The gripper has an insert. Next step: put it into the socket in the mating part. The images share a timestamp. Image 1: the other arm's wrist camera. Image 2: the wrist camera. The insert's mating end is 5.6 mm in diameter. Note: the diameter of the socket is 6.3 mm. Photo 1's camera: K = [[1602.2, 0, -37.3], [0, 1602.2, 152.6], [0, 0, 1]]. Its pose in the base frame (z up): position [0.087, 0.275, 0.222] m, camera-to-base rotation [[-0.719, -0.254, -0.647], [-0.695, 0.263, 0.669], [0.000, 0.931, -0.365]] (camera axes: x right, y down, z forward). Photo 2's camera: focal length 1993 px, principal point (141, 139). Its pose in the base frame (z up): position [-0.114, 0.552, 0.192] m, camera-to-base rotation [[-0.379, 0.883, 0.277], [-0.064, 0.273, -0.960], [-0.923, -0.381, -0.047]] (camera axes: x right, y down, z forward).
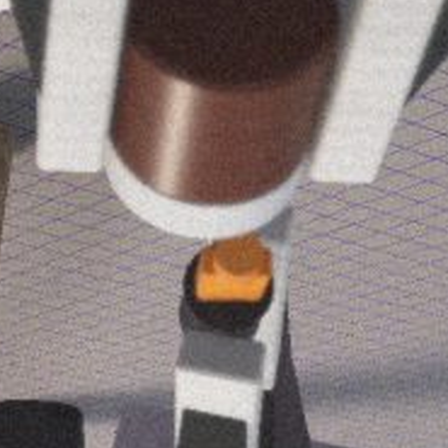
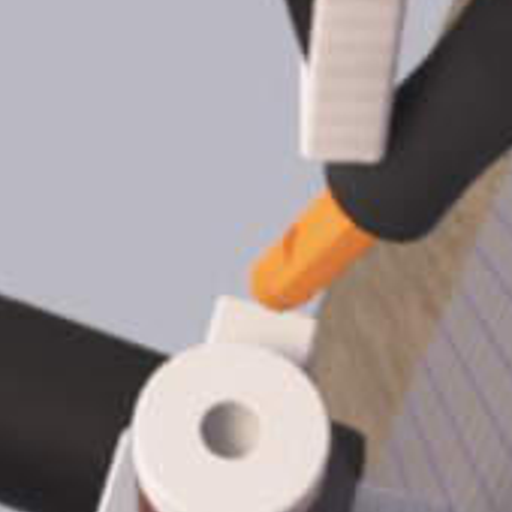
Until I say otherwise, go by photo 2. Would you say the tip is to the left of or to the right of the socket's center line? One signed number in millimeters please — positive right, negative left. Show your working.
Tip at (274, 285), socket at (232, 429)
Gap along the axis ≈ 20.5 mm
Pushed straight in, it lands at (266, 376)
Its miss has a component of 30.2 px right
Scale that way ≈ 9.91 px/mm
Offset = 30.2 / 9.91 = 3.0 mm
So: +3.0

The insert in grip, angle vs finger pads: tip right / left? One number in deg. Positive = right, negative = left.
-22

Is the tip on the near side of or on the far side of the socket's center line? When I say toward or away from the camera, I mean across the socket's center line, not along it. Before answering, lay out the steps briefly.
Photo 2: tip at (274, 285), socket at (232, 429)
Photo 1: tip at (239, 253), socket at (201, 158)
Let g be the gap along the axis, d the offset away from photo 2's camera, and s the offset to the right in photo 2
s ≈ 3.0 mm
In photo 2 it looks 13.4 mm out along the axis: 0.38 g + 0.92 d - 0.02 s = 13.4
In photo 1 it looks 9.7 mm out along the axis: 0.59 g - 0.8 s = 9.7
Solving: g = 20.5 mm, d = 6.2 mm
So: Far side

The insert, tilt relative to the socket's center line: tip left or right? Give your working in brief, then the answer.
Tip at (274, 285)
30 mm back along its center line: (429, 139)
If it were straight, that would be at (289, 117)
The difference has a component of 142.4 px right
At about 12.5 px/mm, that's 142.4 / 12.5 = 11.4 mm
Its back end leans asin(11.4 / 30) = 22° that way, so its tip points left
So: Left
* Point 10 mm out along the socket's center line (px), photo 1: (191, 213)
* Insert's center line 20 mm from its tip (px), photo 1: (229, 283)
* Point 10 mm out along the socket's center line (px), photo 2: (234, 388)
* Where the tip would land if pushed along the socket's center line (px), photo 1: (264, 145)

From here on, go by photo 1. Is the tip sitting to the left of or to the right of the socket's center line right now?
Right
